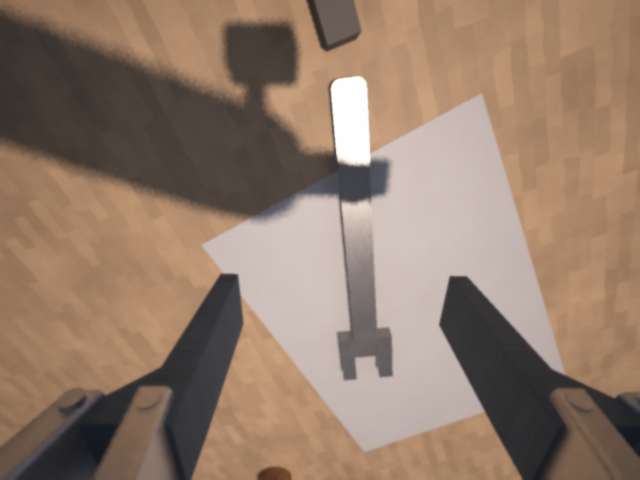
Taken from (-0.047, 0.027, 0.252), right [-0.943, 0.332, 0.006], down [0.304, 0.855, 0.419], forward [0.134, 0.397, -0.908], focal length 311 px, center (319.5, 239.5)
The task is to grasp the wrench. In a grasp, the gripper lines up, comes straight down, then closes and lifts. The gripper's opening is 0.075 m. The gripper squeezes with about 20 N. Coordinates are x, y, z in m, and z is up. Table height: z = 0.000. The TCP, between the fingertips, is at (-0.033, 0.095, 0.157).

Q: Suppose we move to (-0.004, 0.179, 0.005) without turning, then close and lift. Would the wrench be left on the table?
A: Yes.
